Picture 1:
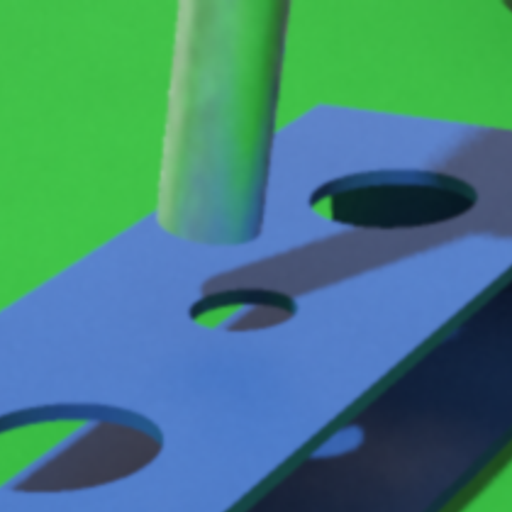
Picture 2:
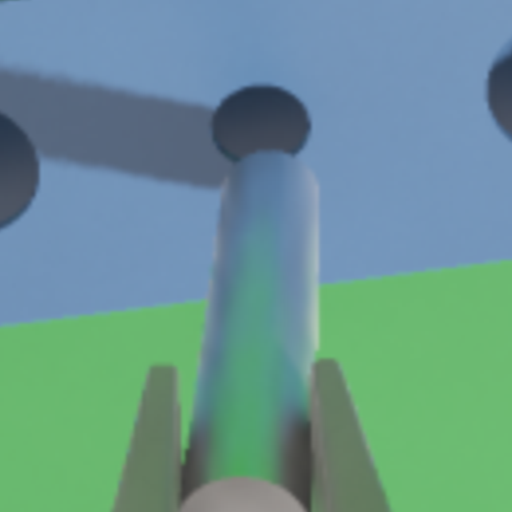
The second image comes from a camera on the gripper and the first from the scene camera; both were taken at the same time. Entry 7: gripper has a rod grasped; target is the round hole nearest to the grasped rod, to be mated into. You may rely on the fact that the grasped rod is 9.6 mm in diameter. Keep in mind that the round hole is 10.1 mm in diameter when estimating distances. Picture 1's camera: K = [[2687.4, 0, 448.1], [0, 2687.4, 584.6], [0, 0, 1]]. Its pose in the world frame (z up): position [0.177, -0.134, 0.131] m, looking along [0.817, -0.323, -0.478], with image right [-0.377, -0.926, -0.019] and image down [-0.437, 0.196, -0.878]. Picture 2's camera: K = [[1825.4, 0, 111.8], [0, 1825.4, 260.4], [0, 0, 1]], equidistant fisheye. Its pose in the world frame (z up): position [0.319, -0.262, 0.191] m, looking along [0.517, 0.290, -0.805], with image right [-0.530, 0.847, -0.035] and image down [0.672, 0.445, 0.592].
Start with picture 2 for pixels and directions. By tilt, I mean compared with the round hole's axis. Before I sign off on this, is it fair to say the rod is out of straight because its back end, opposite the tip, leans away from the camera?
No
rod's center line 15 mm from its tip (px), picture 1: x=227, y=67
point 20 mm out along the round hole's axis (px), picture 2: x=267, y=243

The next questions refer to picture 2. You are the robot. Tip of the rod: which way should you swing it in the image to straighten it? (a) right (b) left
b

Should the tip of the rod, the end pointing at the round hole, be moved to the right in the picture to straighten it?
No
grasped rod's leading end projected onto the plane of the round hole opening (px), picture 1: x=214, y=306

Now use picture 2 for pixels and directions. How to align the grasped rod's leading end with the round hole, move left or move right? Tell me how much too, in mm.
left, 0.6 mm
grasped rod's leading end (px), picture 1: x=209, y=223
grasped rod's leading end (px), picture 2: x=270, y=195
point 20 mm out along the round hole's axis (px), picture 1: x=231, y=100
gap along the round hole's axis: 8.1 mm
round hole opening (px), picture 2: x=260, y=127
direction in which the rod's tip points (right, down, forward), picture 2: [0.11, -0.46, 0.88]
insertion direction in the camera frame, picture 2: [0.04, -0.59, 0.81]
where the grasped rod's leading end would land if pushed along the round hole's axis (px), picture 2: x=267, y=150
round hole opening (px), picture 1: x=243, y=309

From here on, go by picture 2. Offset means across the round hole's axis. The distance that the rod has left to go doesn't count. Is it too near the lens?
No

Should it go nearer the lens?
Yes
